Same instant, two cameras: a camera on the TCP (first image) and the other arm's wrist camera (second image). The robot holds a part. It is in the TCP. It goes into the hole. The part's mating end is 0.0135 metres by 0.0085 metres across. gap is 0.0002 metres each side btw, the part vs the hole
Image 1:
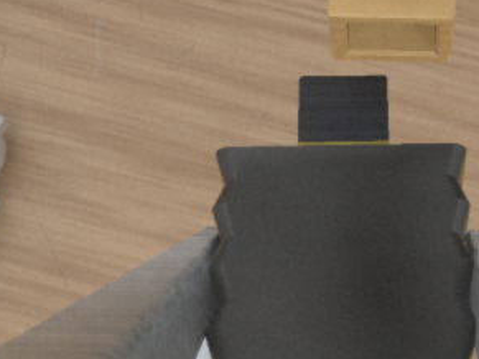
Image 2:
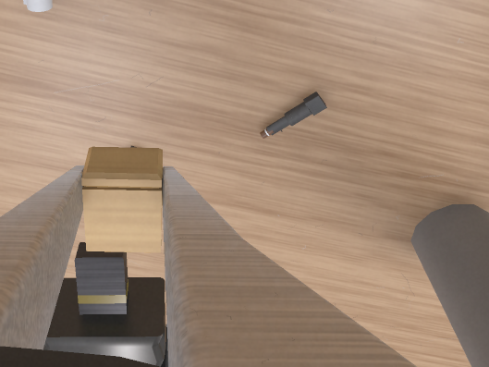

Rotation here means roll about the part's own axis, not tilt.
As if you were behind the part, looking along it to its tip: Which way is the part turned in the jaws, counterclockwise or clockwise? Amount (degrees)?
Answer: 0°
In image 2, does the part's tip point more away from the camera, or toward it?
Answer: Toward
